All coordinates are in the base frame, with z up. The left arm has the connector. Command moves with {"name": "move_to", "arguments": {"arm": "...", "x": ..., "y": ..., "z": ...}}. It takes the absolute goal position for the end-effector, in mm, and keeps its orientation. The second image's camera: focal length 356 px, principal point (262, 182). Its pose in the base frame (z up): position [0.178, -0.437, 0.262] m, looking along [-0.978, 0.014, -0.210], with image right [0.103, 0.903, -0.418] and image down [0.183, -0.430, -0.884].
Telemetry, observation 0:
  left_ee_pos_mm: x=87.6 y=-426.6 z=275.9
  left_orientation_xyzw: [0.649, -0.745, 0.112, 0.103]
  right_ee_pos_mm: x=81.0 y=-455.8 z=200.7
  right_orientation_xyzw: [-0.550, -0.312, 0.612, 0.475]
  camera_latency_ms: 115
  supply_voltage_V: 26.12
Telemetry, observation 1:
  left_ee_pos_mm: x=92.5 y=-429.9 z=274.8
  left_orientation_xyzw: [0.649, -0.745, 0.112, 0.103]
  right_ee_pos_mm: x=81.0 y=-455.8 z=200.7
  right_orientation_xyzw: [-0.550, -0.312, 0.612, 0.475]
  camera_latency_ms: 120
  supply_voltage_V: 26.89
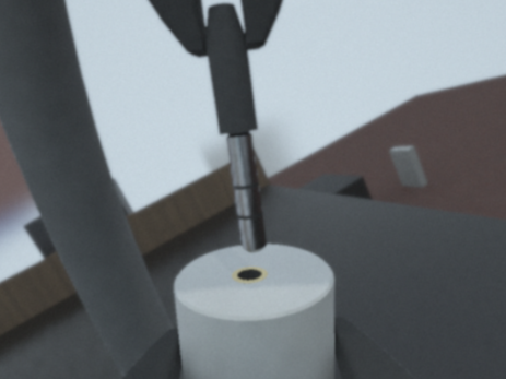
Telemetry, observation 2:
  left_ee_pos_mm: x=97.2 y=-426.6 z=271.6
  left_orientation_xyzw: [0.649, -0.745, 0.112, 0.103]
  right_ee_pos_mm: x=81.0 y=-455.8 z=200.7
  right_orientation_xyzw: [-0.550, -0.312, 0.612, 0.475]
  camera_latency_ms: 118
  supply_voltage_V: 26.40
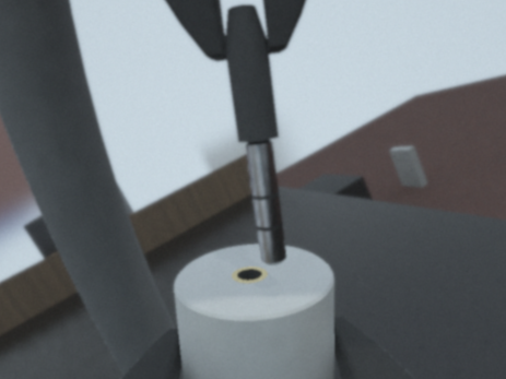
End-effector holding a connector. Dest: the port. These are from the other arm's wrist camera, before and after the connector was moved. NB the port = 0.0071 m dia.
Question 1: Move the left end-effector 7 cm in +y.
{"name": "move_to", "arguments": {"arm": "left", "x": 97.2, "y": -356.6, "z": 271.6}}

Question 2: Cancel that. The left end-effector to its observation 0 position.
{"name": "move_to", "arguments": {"arm": "left", "x": 87.6, "y": -426.6, "z": 275.9}}
